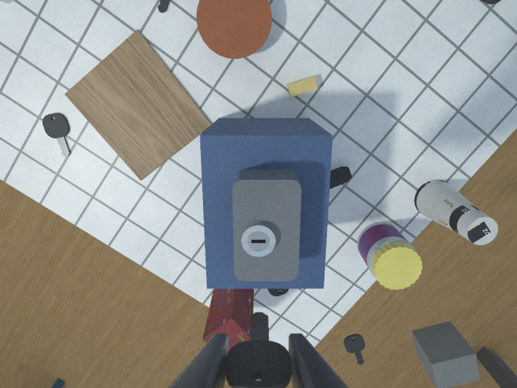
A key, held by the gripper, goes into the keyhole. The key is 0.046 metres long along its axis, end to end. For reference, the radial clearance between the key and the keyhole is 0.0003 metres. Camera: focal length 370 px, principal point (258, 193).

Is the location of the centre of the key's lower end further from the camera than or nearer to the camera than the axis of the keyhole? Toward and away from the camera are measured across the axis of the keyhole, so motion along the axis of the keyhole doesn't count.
further

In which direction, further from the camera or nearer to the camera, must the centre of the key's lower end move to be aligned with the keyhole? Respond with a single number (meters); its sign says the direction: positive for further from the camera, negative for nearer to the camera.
-0.004
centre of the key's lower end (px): (258, 313)
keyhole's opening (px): (258, 241)
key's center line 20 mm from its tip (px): (258, 342)
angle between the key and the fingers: 17 degrees
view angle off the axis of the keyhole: 24 degrees
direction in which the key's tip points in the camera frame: [0.00, -0.29, 0.96]
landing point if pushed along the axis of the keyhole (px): (258, 246)
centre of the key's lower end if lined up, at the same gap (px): (258, 306)
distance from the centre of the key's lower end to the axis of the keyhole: 0.004 m
